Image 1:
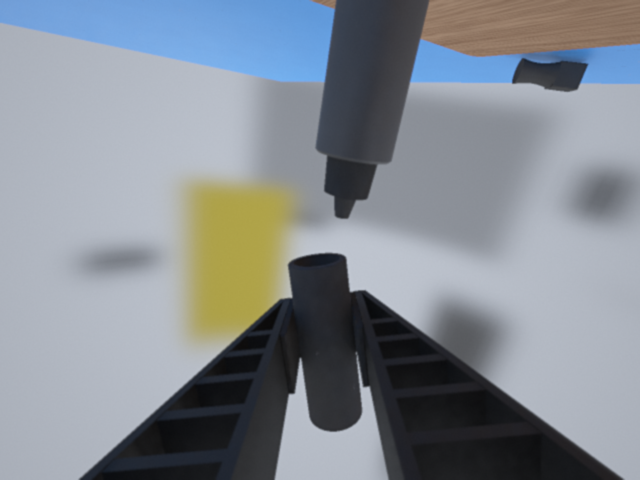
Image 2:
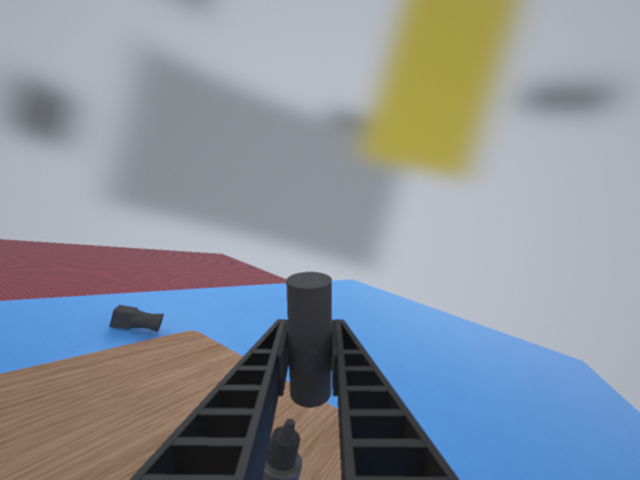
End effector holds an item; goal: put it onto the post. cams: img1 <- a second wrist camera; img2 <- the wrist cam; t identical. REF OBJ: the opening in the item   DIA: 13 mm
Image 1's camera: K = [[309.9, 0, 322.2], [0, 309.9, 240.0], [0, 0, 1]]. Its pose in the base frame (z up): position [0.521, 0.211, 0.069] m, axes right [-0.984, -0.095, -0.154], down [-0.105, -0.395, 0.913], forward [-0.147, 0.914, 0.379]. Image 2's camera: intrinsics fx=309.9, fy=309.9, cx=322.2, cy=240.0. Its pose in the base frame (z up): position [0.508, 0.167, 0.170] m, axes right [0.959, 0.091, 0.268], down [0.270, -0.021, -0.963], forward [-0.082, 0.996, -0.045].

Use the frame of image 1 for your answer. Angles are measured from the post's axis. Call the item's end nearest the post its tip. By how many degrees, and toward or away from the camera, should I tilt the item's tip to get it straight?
11 degrees, toward the camera.

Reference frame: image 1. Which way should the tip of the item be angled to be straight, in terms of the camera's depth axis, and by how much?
Toward the camera, 11°

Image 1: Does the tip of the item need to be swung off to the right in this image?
Yes.

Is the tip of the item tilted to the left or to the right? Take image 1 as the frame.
The tip is tilted to the left.

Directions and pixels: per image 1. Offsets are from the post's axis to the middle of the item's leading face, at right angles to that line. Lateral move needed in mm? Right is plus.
4 mm

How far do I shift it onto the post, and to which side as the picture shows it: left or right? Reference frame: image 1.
4 mm to the right
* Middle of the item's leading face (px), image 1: (316, 259)
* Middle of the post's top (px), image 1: (341, 216)
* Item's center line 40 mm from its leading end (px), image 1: (332, 389)
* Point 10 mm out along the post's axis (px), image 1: (335, 251)
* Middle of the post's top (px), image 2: (290, 421)
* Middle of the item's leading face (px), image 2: (310, 392)
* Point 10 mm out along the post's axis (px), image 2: (297, 397)
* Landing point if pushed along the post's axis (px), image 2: (301, 424)
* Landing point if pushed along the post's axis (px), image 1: (324, 213)
